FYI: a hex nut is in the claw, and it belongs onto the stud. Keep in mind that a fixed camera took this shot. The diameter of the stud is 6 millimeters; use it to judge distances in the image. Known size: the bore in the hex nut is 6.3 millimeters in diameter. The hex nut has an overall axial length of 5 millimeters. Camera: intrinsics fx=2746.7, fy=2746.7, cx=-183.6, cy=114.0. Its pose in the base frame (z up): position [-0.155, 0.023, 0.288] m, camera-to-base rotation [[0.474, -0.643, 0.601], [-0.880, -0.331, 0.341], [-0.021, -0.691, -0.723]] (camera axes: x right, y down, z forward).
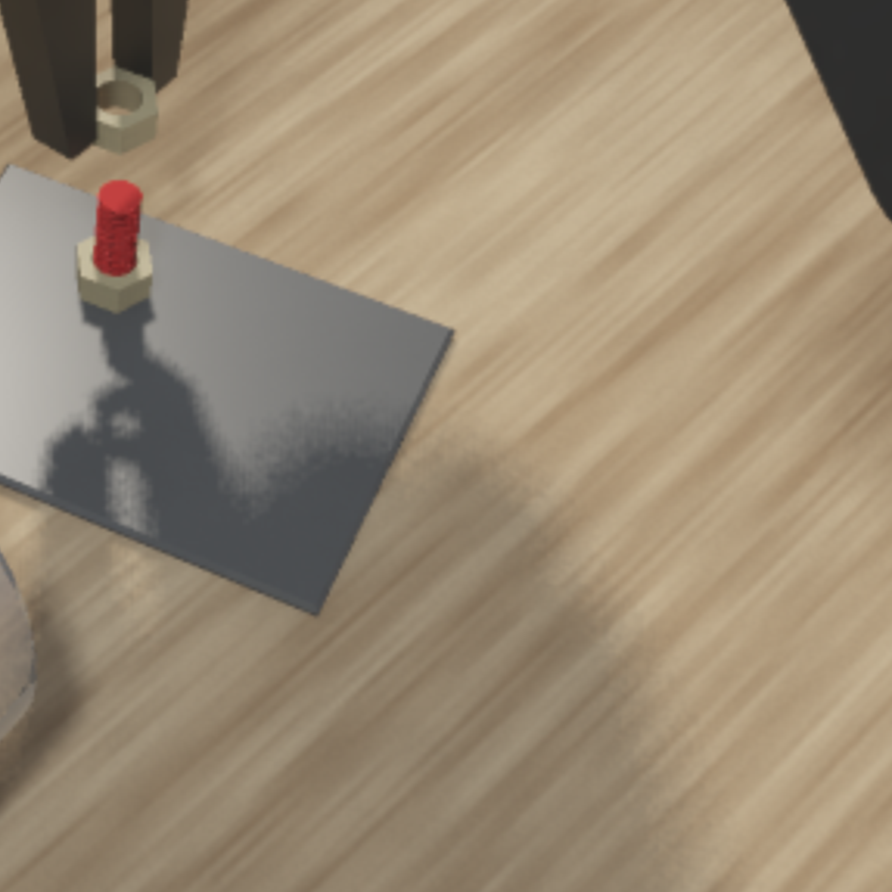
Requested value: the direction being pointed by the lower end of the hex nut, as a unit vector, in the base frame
[0.00, 0.00, -1.00]

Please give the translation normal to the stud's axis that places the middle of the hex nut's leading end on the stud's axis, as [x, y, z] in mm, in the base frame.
[-0.5, -1.6, 0.0]

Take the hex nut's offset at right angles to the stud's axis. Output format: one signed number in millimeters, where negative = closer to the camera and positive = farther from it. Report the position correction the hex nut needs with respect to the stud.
-1

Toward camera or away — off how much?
1 mm away from the camera.

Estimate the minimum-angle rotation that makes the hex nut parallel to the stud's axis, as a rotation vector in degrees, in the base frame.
[0, 0, 0]

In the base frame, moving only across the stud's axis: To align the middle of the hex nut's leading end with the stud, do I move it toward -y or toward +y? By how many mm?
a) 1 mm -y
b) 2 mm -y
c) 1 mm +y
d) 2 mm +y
b

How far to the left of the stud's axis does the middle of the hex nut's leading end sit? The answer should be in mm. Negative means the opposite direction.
1

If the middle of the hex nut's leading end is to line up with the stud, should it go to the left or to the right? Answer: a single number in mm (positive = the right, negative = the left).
1
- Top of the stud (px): (120,195)
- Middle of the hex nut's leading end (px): (116,125)
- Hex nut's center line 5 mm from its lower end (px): (118,98)
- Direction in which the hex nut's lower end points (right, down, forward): [0.02, 0.69, 0.72]
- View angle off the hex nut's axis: 44°
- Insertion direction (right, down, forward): [0.02, 0.69, 0.72]
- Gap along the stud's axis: 12 mm
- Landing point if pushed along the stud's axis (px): (110,188)
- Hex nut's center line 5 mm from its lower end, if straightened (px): (118,98)
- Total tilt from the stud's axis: 0°
